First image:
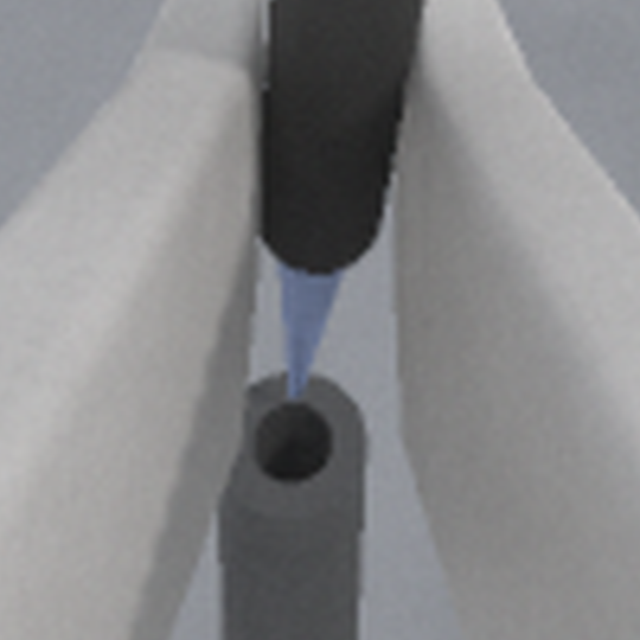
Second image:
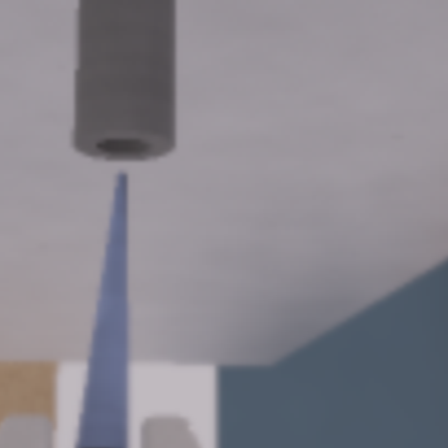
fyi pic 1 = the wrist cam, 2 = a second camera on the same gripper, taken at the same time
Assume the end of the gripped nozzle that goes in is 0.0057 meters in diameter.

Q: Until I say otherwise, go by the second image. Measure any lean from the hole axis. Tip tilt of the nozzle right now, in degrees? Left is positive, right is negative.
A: -2.5°
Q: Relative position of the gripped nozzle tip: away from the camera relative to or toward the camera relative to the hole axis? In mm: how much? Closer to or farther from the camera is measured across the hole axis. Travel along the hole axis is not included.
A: Away, 2 mm
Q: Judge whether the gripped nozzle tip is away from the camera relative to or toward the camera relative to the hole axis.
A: Away
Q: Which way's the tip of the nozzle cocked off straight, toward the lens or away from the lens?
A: Away
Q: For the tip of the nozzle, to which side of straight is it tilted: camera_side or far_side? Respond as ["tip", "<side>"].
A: ["tip", "far_side"]
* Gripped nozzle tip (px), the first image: (295, 391)
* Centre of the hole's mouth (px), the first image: (292, 442)
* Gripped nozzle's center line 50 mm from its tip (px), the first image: (334, 99)
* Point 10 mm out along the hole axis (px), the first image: (293, 363)
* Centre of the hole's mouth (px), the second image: (123, 146)
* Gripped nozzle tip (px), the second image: (122, 174)
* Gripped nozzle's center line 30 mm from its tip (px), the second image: (104, 424)
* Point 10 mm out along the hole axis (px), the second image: (122, 230)
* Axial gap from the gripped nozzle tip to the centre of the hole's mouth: 3 mm
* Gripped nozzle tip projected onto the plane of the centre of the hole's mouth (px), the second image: (122, 152)
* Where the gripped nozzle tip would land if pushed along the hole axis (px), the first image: (295, 412)
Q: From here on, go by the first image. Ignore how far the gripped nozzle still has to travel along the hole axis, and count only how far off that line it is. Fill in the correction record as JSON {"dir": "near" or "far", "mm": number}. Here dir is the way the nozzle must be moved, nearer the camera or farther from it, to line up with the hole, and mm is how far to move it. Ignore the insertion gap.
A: {"dir": "near", "mm": 2}
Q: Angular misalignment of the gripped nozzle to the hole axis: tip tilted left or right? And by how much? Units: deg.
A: Left, 2.3°
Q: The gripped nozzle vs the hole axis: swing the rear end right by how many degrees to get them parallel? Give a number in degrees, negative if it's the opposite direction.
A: -2.3
